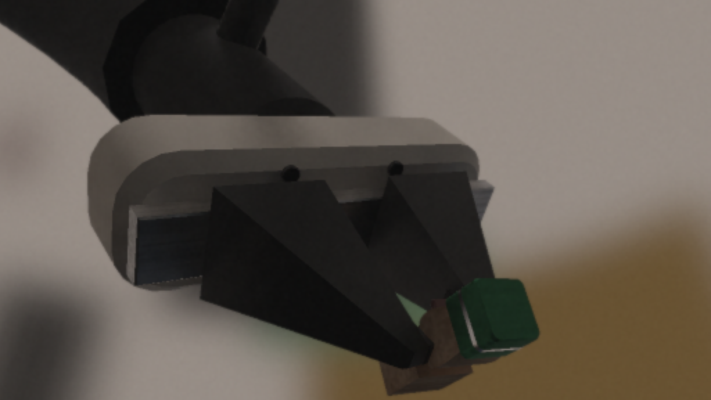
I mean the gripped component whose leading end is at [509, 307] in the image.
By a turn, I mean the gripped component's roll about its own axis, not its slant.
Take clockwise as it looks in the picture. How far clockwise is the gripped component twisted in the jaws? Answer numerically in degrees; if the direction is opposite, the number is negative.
9
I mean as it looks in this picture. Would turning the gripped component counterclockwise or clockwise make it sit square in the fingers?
counterclockwise
